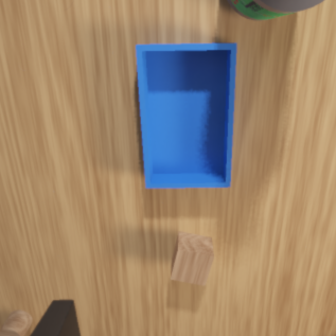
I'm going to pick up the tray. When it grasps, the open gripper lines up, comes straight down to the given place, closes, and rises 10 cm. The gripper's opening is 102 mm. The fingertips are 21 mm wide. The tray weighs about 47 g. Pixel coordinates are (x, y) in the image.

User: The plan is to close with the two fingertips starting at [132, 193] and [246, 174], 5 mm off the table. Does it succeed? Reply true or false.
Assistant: false
